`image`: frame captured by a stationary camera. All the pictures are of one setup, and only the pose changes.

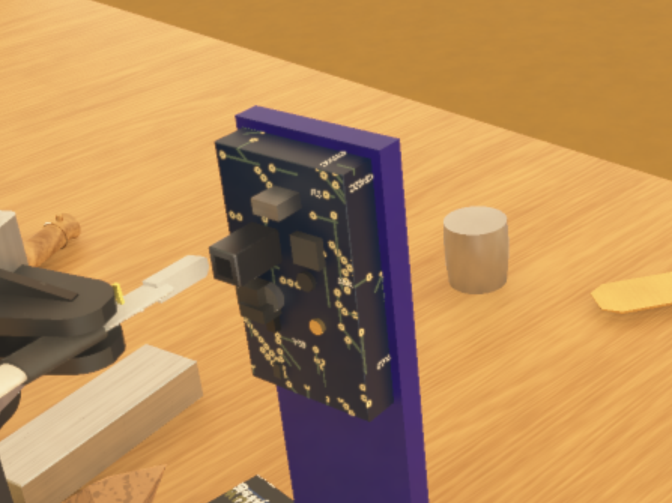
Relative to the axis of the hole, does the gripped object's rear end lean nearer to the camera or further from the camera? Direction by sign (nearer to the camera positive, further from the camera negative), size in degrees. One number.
0
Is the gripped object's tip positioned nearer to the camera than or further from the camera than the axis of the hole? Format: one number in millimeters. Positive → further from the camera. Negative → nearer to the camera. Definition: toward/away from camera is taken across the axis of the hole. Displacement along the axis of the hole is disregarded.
+5.3
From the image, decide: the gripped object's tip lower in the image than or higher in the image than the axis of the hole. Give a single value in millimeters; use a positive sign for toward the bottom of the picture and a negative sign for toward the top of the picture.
-3.7
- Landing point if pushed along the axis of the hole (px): (204, 261)

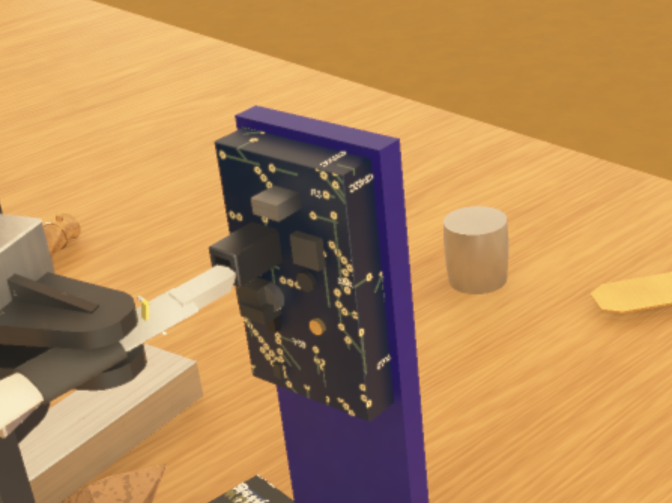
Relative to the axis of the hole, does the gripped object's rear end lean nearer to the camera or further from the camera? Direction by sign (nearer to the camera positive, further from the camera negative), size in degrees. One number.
-4
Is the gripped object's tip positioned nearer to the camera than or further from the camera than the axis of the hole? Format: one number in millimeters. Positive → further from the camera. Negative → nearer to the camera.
-3.0
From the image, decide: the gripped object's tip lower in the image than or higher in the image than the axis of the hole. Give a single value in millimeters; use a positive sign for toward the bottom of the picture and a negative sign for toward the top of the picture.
+2.3
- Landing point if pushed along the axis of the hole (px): (235, 272)

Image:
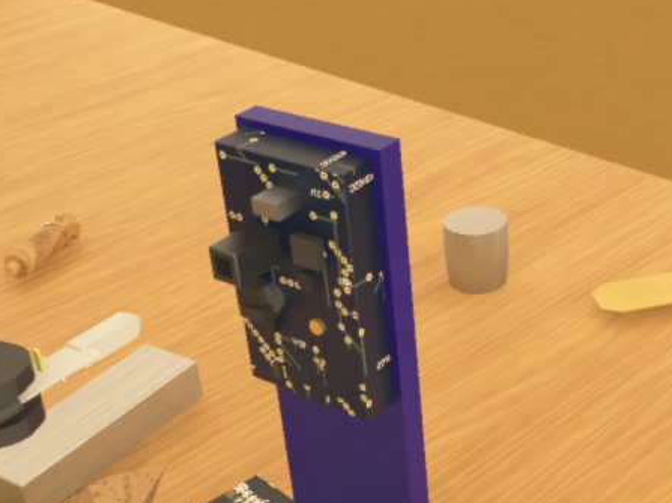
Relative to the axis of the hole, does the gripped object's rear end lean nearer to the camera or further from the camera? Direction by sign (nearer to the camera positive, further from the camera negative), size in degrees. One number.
0
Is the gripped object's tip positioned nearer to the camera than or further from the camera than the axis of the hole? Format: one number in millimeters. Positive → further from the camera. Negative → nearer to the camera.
0.0
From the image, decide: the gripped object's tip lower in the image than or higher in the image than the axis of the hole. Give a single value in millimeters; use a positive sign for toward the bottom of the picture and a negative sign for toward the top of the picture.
0.0
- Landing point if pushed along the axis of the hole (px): (223, 267)

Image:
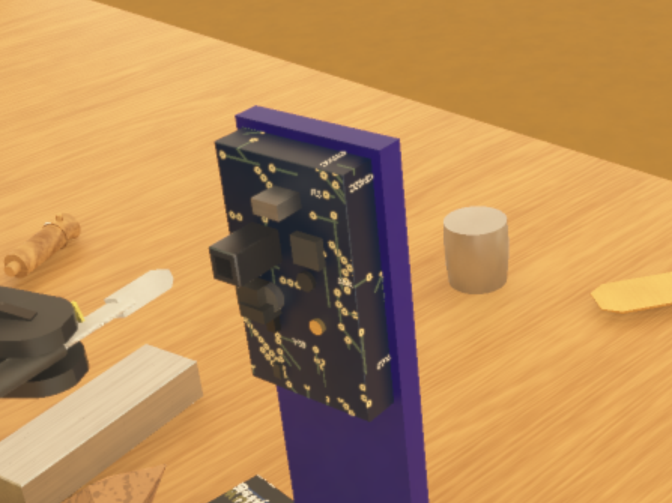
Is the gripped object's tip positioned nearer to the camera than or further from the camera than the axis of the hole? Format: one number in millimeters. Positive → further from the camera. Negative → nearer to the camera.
+7.7
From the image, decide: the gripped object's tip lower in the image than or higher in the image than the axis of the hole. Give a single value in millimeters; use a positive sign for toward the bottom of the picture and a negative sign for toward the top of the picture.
-5.3
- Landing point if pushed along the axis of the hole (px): (196, 258)

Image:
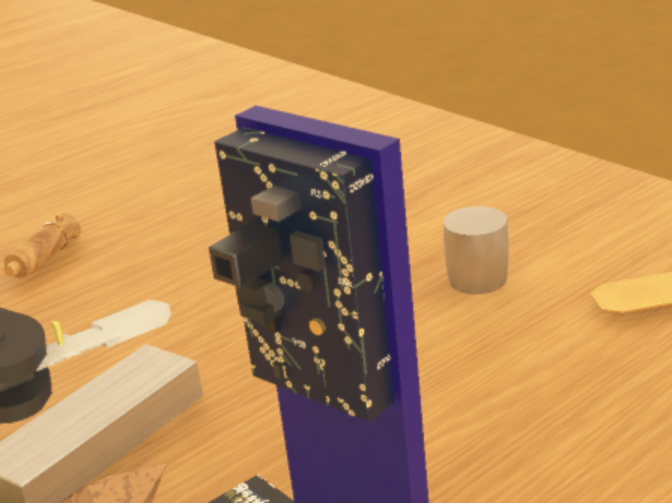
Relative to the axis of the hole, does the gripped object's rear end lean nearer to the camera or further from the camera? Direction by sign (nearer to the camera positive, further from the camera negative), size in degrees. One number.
-7
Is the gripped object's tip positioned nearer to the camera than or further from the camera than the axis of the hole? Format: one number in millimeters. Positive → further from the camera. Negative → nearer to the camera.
-3.4
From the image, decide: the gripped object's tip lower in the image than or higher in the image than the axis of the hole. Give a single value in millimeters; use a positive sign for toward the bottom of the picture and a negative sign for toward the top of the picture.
+1.4
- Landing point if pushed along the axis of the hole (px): (233, 268)

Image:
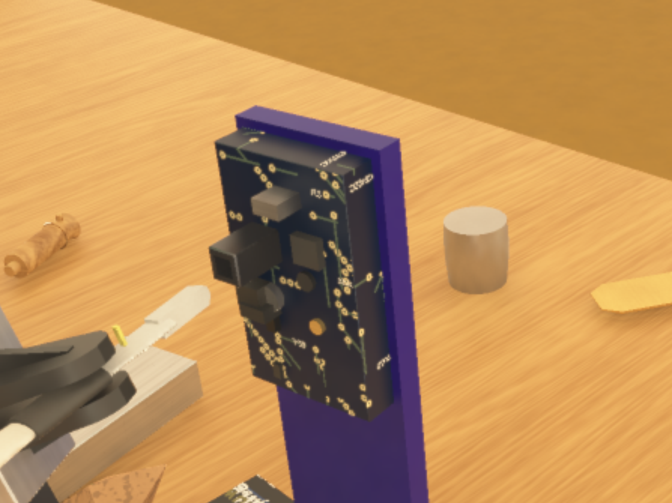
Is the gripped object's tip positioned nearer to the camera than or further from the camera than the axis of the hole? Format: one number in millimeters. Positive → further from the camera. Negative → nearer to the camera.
+1.6
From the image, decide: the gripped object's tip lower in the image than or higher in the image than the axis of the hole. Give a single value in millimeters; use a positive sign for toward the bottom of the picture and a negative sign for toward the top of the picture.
+2.4
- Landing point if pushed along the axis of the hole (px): (225, 277)

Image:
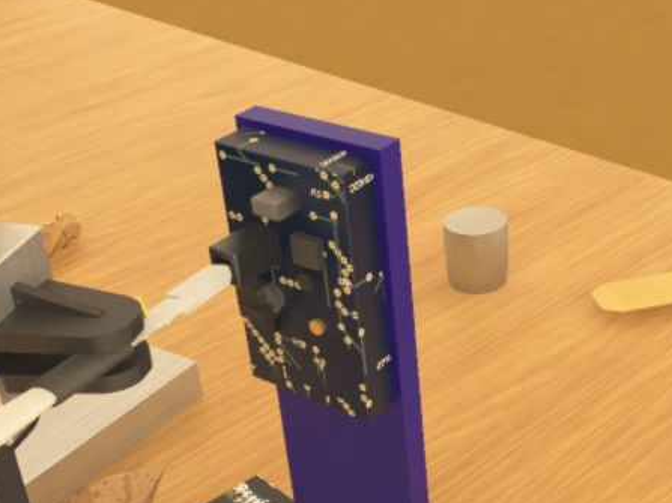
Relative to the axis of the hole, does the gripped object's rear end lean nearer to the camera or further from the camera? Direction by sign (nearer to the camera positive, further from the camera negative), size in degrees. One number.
0
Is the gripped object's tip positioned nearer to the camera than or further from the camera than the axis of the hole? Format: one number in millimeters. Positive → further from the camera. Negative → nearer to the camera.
-1.3
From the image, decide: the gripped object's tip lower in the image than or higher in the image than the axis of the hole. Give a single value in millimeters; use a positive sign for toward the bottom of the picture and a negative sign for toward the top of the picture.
+0.8
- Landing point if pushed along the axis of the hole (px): (228, 268)

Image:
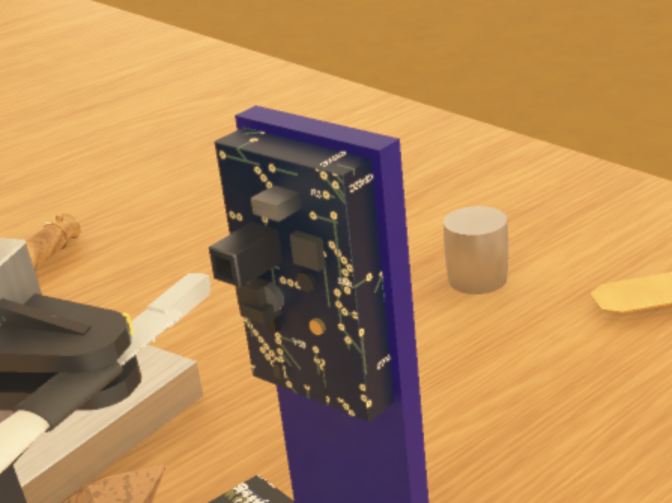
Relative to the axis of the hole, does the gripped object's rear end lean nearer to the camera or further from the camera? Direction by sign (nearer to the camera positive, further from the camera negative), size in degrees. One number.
+3
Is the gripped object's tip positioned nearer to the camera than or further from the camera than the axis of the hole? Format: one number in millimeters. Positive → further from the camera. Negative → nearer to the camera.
-1.9
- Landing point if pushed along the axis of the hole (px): (227, 265)
